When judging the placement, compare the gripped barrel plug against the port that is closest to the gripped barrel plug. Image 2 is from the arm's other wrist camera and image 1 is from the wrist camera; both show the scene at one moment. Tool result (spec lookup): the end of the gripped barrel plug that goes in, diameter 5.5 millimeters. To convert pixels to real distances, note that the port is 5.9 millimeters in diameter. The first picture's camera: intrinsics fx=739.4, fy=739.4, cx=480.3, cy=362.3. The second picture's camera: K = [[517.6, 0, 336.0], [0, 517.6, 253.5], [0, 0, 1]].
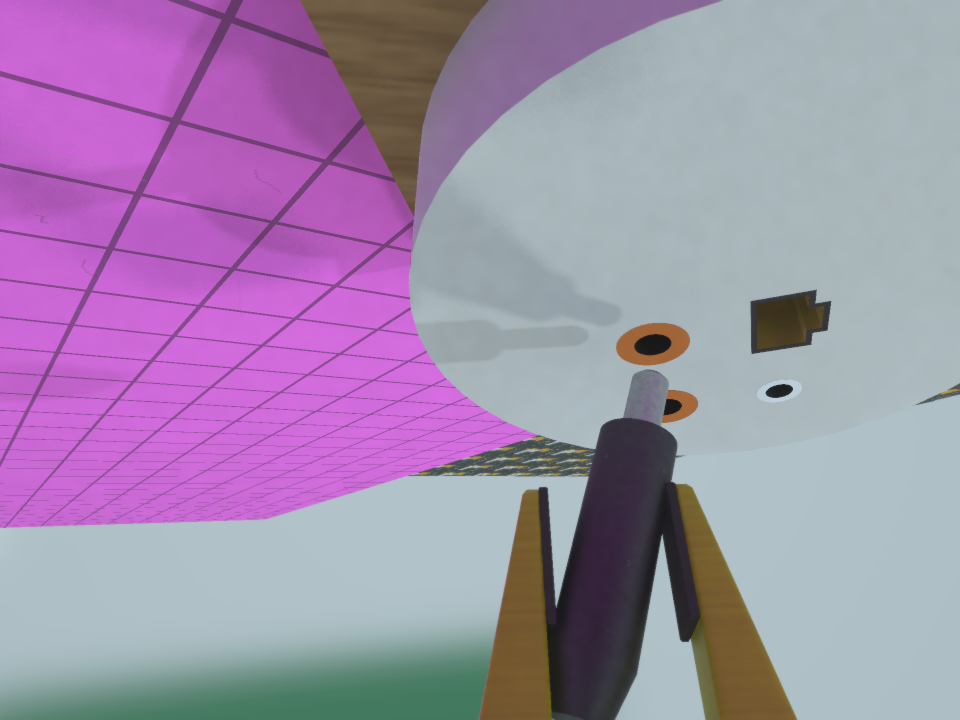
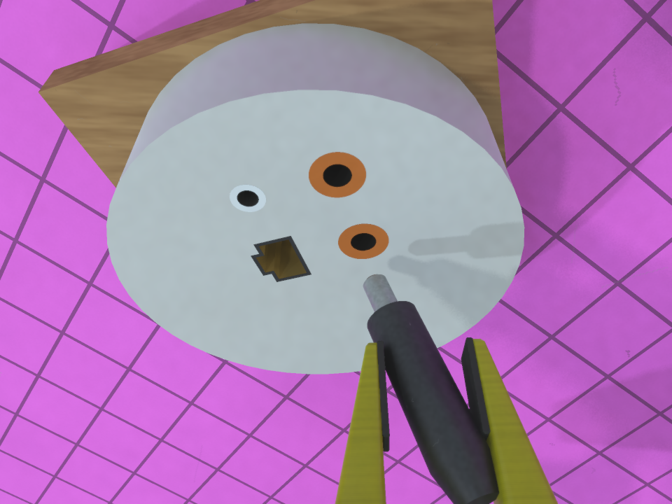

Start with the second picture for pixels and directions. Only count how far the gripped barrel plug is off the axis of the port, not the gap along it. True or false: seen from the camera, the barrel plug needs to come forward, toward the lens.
True
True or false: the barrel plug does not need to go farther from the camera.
True
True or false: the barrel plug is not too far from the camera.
False
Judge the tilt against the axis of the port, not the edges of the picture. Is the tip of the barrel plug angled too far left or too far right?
Too far left
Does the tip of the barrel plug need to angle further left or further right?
Further right
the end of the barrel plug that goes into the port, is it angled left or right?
left
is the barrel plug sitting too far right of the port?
yes
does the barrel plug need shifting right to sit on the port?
no
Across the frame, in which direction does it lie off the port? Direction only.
right
